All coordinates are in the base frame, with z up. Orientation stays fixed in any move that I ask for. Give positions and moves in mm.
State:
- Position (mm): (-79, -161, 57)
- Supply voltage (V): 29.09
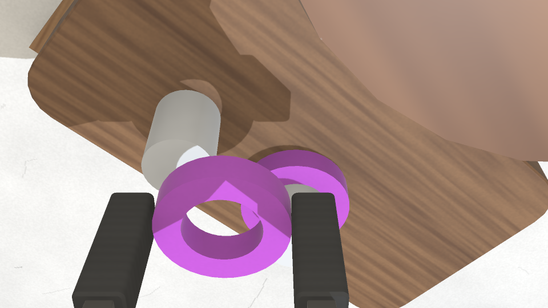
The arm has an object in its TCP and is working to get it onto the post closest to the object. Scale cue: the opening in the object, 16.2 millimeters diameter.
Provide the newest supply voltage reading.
29.09 V
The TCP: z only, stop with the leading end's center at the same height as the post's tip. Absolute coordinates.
(-79, -161, 48)
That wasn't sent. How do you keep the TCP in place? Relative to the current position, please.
(0, 0, 0)
